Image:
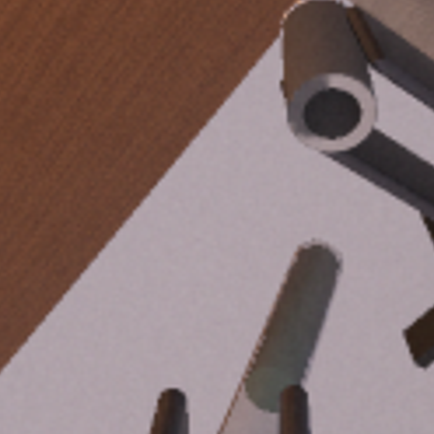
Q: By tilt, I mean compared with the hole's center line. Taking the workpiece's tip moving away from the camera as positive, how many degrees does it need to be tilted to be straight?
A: -13°
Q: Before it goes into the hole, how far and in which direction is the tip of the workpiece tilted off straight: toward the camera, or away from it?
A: 13° away from the camera
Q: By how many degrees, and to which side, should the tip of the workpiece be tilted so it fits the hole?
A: 11° to the left
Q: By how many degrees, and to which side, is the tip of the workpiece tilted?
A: 11° to the right
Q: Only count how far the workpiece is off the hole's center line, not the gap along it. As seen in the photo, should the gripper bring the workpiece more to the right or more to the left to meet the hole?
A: It should bring it more to the right.
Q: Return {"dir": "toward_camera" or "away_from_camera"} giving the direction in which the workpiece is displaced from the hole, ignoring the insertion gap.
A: {"dir": "away_from_camera"}
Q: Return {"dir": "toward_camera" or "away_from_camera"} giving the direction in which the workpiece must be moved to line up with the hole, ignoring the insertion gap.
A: {"dir": "toward_camera"}
